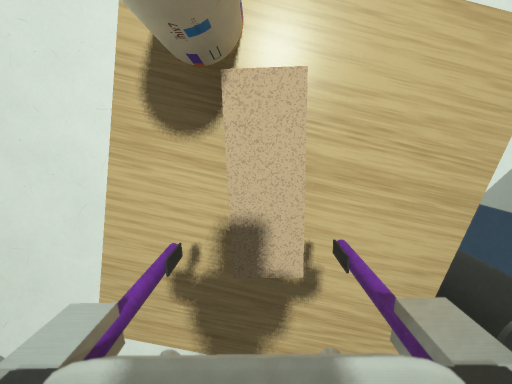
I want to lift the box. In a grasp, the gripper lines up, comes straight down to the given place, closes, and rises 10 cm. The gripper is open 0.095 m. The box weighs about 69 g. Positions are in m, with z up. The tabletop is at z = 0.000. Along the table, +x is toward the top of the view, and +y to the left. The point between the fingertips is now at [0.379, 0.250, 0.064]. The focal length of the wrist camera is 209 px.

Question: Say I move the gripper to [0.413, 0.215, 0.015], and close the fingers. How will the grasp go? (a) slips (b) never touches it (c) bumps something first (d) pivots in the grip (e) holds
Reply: c

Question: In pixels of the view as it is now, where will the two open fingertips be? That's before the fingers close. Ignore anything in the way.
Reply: [242, 183] and [359, 179]

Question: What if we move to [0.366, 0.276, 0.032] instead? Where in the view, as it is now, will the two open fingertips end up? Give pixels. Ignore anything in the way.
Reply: [166, 244] and [285, 241]
